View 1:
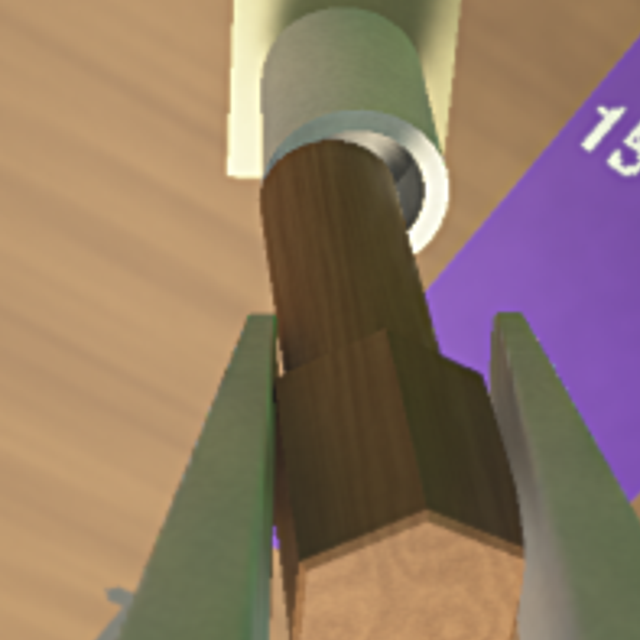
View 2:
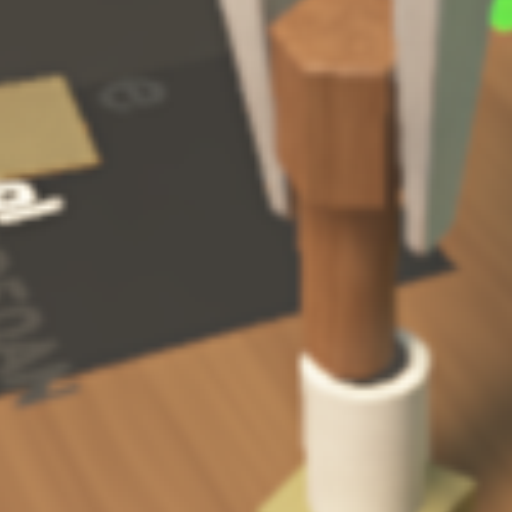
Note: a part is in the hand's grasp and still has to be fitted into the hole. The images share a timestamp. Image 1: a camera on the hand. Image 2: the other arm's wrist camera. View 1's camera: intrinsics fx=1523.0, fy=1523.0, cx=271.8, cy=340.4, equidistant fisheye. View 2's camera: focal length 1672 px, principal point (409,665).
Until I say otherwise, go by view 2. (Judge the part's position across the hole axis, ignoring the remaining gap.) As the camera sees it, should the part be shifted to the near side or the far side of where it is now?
the near side

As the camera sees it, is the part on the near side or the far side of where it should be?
the far side

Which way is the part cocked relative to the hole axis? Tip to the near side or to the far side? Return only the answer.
Far side

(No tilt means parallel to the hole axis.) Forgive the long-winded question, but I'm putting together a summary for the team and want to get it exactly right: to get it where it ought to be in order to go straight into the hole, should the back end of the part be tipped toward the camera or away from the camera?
Away

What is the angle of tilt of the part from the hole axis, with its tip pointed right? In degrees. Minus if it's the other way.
-1.0

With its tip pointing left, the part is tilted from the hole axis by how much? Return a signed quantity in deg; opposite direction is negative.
+1.0

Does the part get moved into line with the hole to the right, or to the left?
right
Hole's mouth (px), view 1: (355,194)
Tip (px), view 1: (327,197)
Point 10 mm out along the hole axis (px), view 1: (361,251)
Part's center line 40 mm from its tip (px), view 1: (394,523)
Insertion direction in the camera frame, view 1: [-0.01, -0.56, 0.83]
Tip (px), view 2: (349,347)
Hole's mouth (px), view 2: (365,359)
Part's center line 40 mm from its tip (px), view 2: (349,88)
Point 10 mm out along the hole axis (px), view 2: (364,296)
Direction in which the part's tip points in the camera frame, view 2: [-0.03, 0.58, 0.81]
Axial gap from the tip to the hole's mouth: 0.9 mm
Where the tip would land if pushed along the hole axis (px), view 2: (349,352)
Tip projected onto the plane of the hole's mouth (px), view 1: (327,192)

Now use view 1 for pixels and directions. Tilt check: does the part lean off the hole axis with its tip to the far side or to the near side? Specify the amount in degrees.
Near side, 6.1°

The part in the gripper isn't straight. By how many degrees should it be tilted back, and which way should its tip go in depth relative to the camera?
6.1°, tip away from the camera
